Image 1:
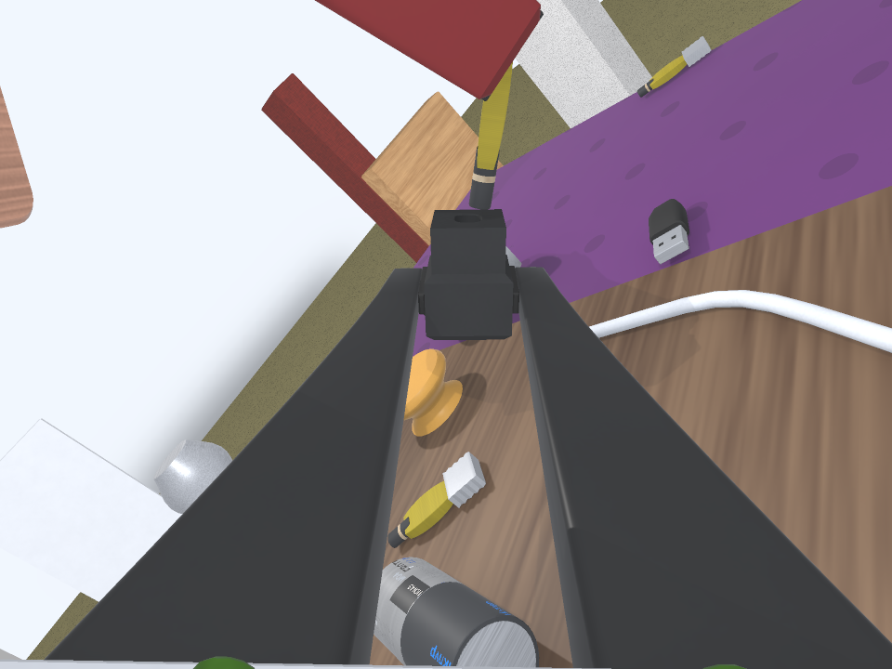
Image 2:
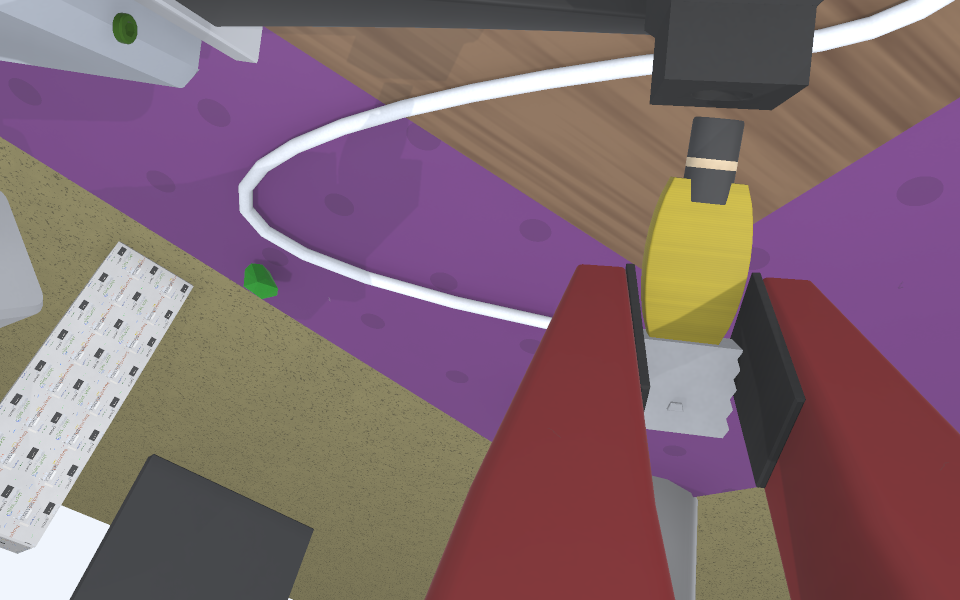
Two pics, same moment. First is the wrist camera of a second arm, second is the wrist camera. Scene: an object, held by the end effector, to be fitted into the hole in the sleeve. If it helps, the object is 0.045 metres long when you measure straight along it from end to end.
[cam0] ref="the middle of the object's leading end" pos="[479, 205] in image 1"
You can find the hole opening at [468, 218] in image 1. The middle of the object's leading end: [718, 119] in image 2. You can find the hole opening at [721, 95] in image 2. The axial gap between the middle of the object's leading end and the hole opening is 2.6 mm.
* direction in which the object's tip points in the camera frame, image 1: [-0.12, 0.89, 0.44]
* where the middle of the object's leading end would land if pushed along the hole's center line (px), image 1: [479, 217]
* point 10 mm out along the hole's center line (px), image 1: [467, 169]
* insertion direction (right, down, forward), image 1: [0.02, 0.92, 0.40]
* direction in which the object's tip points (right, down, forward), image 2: [0.10, -0.97, -0.22]
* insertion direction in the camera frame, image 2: [0.07, -0.99, -0.07]
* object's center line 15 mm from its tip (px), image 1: [491, 130]
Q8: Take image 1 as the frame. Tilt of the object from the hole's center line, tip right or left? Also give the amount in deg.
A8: 8 degrees left
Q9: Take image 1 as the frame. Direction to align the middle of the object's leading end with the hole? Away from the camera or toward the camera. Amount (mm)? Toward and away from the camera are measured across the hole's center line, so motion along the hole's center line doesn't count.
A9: 0 mm
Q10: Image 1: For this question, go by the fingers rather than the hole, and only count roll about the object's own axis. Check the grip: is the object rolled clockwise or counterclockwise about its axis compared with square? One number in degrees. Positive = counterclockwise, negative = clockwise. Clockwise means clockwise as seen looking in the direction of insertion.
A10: 0
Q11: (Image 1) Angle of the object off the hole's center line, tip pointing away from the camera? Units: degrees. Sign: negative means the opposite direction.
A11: 3
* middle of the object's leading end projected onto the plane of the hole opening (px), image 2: [720, 99]
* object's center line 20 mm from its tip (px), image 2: [694, 262]
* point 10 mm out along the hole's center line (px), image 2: [714, 171]
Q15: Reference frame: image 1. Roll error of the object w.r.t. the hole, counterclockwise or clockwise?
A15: clockwise
